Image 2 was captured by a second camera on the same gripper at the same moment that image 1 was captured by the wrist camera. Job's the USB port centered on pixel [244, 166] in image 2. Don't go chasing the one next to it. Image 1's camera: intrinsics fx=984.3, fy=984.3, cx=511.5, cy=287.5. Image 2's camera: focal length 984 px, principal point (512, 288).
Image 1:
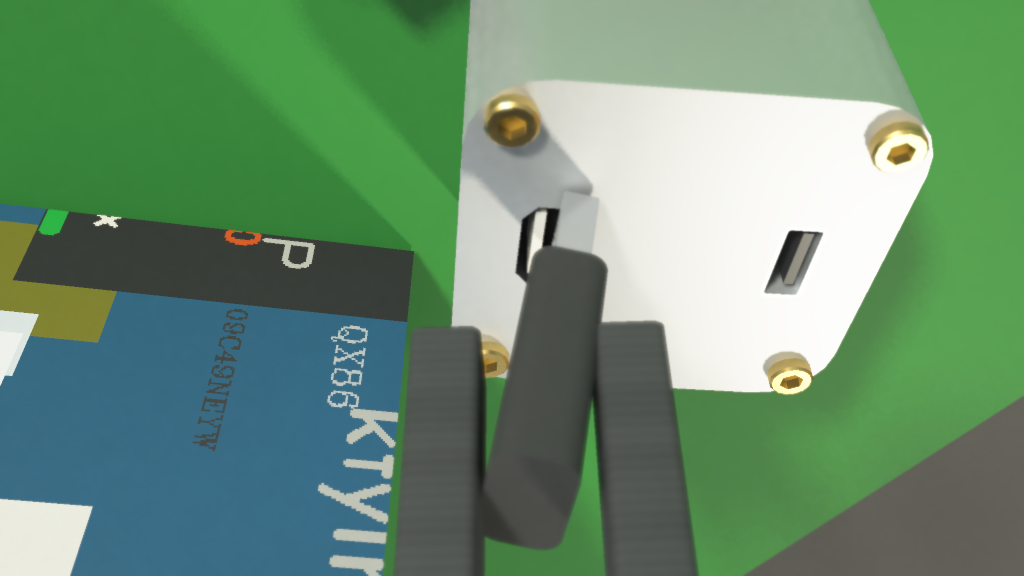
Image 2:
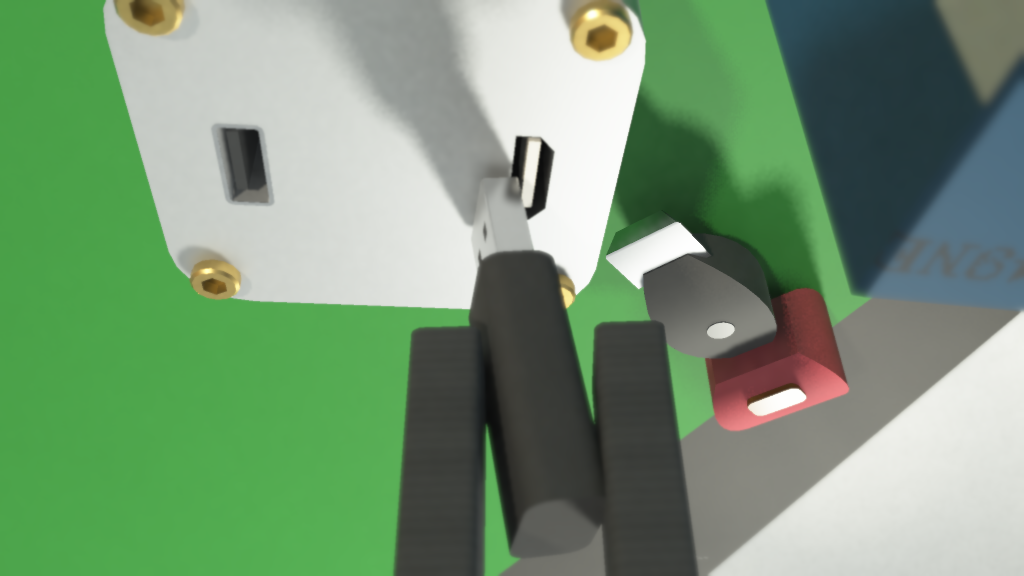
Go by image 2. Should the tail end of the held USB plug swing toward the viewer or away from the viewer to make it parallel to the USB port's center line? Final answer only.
Toward
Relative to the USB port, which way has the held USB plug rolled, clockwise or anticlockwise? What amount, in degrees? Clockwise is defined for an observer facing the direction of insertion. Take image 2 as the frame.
3° clockwise
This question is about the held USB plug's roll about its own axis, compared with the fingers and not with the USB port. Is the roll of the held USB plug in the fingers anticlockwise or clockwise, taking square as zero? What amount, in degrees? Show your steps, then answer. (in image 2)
Across its tip, its midline runs from (475, 209) to (510, 207)
Square in the fingers, that would run from (475, 211) to (511, 205)
So it's rolled about 10° clockwise
Final answer: 10° clockwise
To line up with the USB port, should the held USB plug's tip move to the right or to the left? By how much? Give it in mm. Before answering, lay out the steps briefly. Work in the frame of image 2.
Tip at (493, 208), USB port at (244, 166)
Gap along the axis ≈ 0.8 mm
Pushed straight in, it lands at (493, 203)
Its miss has a component of 251.3 px to the right
Scale that way ≈ 8.29 px/mm
Offset = 251.3 / 8.29 = 30.3 mm
Final answer: 30.3 mm left
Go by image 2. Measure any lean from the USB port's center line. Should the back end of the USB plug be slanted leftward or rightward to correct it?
It should be slanted leftward.
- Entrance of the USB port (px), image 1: (792, 263)
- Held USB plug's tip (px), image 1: (573, 229)
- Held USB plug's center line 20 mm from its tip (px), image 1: (554, 341)
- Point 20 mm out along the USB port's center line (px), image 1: (824, 383)
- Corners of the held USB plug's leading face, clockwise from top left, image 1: (564, 189), (600, 196), (582, 267), (548, 260)
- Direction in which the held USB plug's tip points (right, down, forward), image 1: [0.15, -0.68, 0.72]
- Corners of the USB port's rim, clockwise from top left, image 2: (215, 126), (258, 129), (270, 202), (230, 201)
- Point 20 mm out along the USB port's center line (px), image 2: (215, 299)
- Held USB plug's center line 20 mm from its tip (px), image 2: (521, 344)
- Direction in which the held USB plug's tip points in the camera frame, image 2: [-0.17, -0.81, 0.55]
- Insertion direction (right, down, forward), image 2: [-0.02, -0.78, 0.62]
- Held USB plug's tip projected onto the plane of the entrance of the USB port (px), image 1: (573, 225)
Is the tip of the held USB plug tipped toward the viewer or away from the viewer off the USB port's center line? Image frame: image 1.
Away
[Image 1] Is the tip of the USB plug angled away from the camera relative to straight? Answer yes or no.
yes
